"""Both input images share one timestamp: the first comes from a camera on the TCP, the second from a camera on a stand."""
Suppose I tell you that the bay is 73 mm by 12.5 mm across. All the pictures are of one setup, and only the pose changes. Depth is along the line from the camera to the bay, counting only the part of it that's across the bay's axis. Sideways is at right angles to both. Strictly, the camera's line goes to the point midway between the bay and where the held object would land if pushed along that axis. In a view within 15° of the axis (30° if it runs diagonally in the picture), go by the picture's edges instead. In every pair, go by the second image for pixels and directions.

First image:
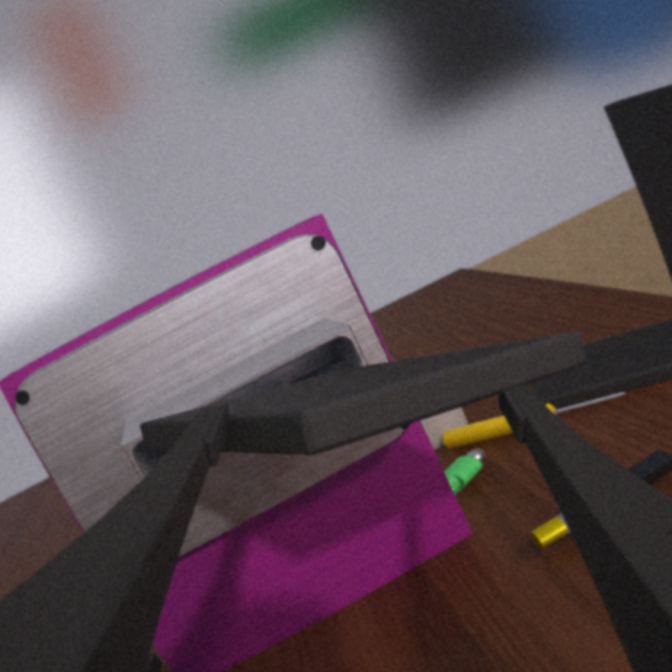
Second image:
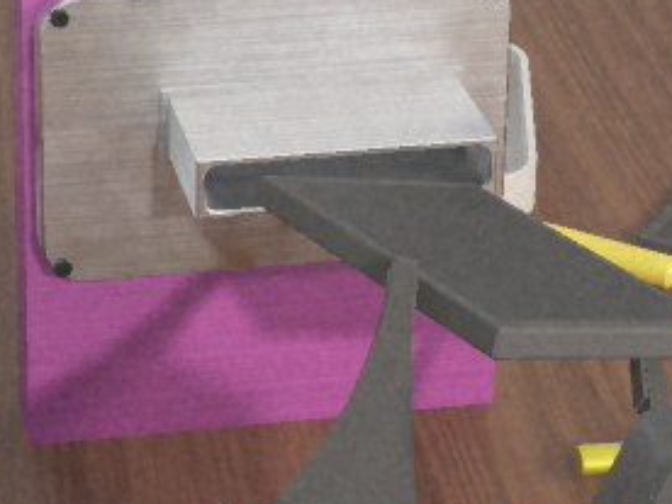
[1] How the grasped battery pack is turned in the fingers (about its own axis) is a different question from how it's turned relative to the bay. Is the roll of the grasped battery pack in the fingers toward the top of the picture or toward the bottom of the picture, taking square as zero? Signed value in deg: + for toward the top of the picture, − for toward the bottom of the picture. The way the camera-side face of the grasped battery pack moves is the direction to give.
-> -11
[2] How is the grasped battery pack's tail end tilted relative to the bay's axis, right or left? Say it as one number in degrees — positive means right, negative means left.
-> +20
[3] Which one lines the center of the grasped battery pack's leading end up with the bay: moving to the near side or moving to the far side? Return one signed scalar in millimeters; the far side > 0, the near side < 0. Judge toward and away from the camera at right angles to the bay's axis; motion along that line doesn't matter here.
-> +1
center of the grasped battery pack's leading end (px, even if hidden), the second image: (365, 191)

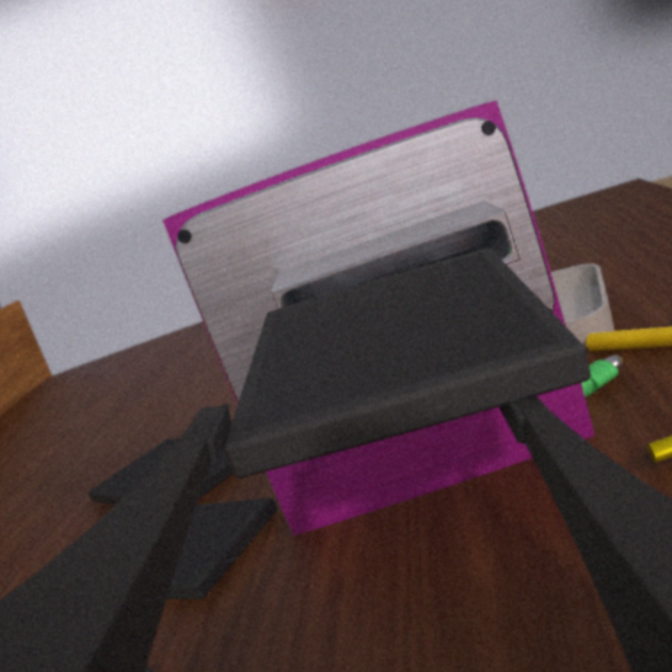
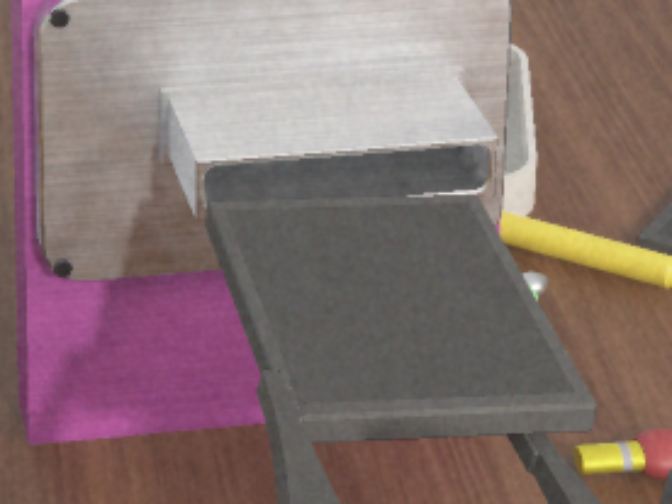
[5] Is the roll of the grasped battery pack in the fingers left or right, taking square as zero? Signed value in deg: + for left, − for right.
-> +12
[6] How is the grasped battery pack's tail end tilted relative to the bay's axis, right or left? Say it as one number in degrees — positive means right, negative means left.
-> -2
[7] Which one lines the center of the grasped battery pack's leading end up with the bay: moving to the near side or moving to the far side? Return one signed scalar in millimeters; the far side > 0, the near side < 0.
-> +3
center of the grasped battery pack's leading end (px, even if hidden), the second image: (341, 209)

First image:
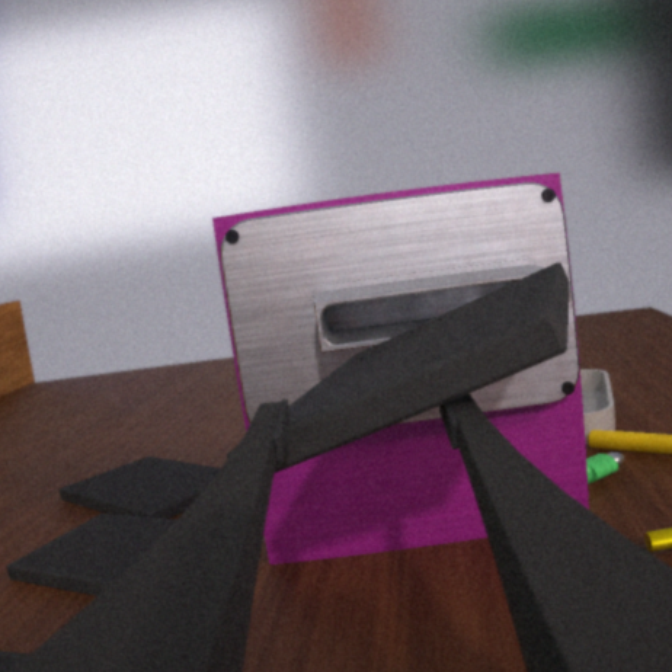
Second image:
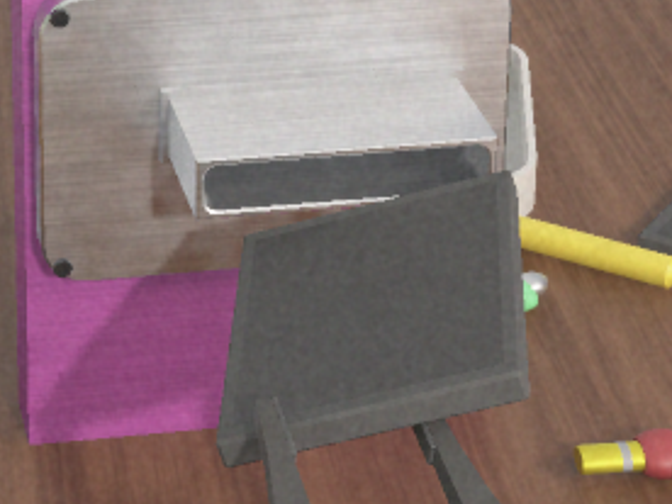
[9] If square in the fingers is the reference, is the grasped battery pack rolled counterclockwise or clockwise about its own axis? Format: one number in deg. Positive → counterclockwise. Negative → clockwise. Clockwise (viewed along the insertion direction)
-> +23
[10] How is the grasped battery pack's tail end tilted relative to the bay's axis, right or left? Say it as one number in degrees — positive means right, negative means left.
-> -15
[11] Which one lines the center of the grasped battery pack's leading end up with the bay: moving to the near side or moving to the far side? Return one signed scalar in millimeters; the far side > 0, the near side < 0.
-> -3
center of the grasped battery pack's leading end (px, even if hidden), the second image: (379, 213)

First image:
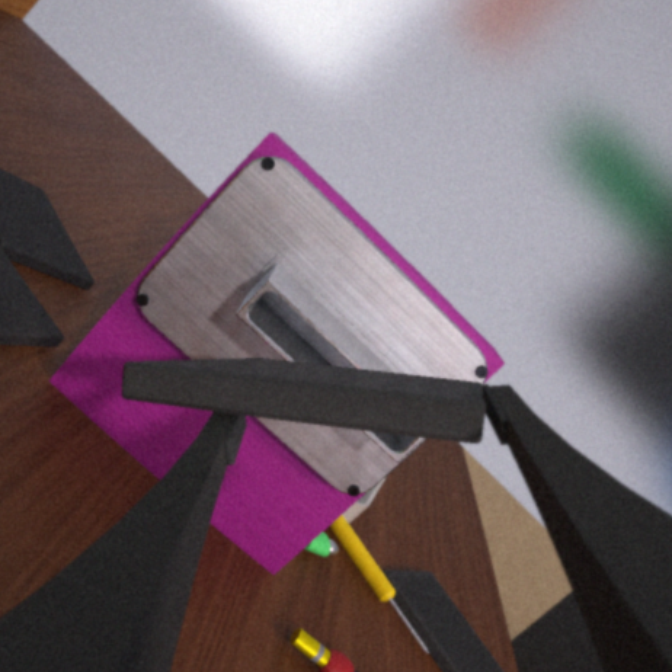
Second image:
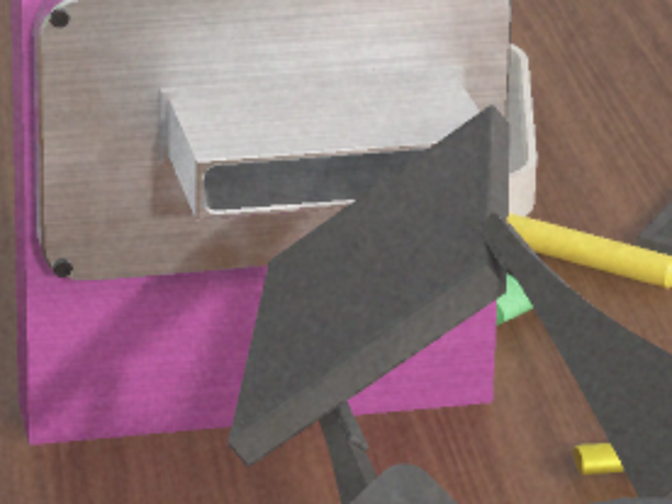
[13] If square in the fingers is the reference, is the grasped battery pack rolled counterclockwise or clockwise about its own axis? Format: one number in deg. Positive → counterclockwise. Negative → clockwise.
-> -10
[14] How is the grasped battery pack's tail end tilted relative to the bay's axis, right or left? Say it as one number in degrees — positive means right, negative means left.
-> -14
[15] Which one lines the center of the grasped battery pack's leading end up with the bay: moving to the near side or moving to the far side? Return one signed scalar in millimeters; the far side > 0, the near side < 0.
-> +11
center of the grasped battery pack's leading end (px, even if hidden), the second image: (387, 194)

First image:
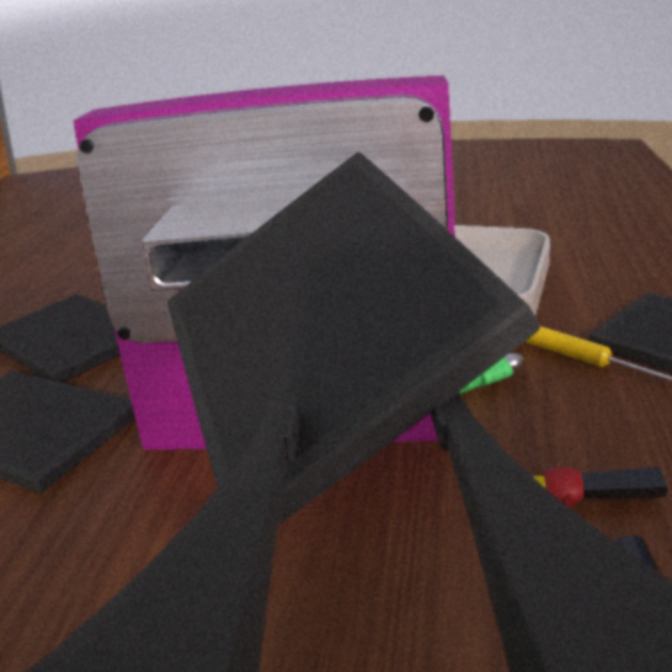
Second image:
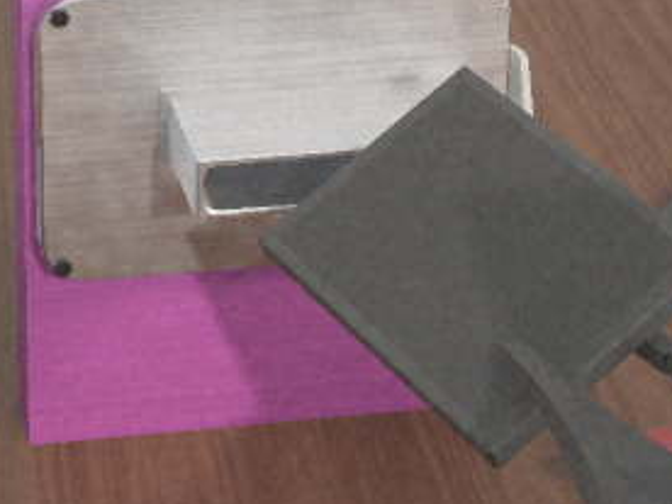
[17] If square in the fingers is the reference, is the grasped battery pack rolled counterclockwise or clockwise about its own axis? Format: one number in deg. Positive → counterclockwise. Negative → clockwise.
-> +29
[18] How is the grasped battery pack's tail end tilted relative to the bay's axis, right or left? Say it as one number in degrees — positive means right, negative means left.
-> +15
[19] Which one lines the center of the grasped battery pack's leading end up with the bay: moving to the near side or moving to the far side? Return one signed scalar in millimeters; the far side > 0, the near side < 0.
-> +8
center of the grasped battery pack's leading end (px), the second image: (364, 158)
